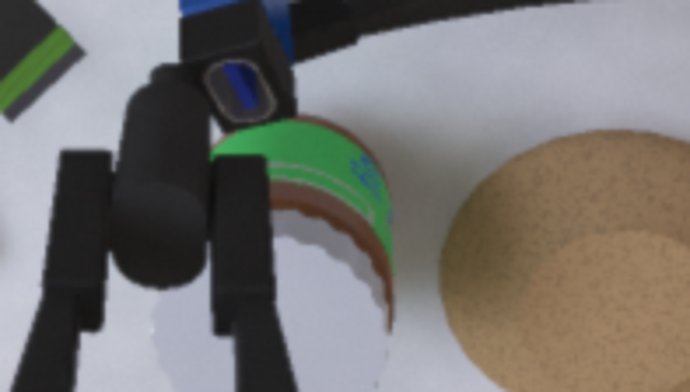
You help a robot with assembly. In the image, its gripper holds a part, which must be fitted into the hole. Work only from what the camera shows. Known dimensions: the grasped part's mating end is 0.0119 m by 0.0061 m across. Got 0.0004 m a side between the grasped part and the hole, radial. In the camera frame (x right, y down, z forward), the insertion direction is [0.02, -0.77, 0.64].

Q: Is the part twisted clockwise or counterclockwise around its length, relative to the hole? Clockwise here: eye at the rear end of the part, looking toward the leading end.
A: clockwise
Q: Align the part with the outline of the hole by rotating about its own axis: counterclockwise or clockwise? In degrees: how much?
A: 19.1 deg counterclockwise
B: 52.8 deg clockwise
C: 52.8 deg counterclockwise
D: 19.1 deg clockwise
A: A
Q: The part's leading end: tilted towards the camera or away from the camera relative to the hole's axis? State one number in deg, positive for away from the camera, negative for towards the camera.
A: +19.3
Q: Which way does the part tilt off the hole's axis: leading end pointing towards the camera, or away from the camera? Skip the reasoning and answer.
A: away
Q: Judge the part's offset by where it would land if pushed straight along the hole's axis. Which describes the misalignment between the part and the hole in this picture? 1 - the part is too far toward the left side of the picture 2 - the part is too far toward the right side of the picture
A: 1
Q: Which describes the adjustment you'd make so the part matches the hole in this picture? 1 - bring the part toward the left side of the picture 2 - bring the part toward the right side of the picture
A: 2
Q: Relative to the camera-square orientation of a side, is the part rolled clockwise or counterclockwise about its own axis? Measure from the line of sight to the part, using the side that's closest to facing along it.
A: counterclockwise
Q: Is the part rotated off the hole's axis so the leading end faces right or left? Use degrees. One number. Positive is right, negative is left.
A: +1.6
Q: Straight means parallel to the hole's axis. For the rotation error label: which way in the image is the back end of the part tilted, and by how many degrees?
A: Left, 1.6°
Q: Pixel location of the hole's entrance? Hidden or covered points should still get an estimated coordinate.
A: (240, 91)
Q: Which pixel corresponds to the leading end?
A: (172, 99)
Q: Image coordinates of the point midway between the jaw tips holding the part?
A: (162, 175)
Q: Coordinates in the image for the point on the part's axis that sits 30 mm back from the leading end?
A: (159, 232)
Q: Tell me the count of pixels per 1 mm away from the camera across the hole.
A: 4.7
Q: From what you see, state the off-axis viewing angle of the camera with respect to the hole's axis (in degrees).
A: 49.1 deg
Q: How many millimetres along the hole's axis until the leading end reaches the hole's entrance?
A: 2.0 mm
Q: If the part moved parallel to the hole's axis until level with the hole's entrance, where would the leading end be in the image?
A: (172, 89)
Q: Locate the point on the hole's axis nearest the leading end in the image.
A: (241, 102)
